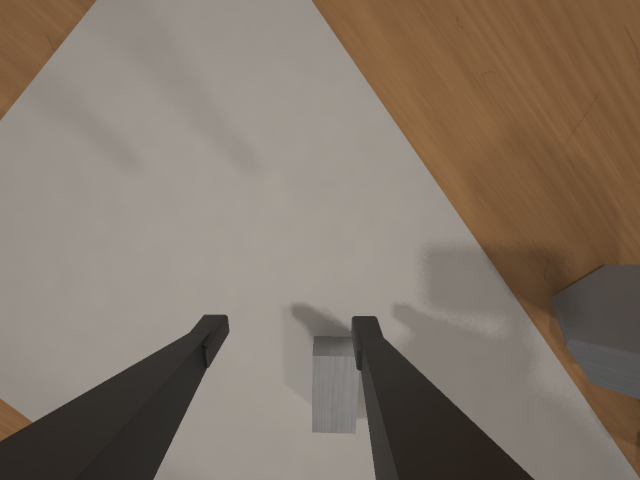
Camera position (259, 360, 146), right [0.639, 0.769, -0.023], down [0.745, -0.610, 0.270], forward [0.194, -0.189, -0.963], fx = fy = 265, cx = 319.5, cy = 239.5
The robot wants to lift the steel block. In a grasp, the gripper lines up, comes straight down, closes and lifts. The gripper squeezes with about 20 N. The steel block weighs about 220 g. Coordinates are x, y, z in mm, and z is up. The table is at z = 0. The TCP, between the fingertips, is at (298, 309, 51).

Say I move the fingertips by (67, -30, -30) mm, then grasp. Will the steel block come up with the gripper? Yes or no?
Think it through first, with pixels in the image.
Open fingertips: (291, 400) and (377, 402)
Their height above the table: 22 mm
Way in: clear.
Between the pads: nothing. They close 3 mm short of it.
Answer: No
